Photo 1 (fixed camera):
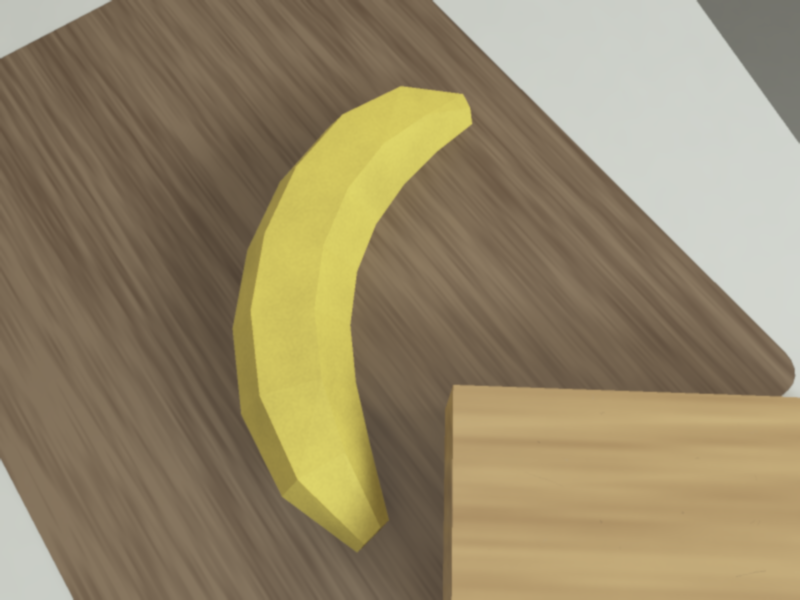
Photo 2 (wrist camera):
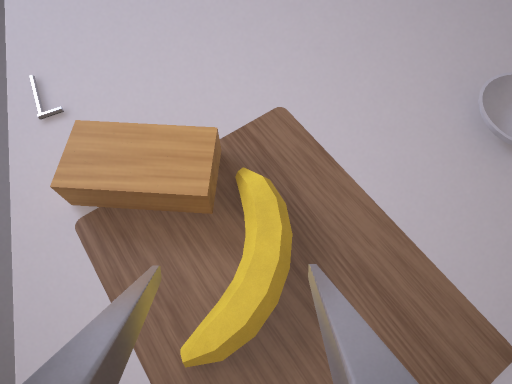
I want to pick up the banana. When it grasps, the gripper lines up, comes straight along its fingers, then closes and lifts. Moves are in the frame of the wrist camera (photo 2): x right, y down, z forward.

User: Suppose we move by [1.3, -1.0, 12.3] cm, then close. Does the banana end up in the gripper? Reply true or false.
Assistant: true

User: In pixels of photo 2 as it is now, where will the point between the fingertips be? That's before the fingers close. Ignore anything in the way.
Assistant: [260, 223]

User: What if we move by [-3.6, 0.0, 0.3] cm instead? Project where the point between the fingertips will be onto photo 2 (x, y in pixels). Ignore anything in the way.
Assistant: [152, 269]

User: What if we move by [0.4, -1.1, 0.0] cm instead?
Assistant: [244, 246]
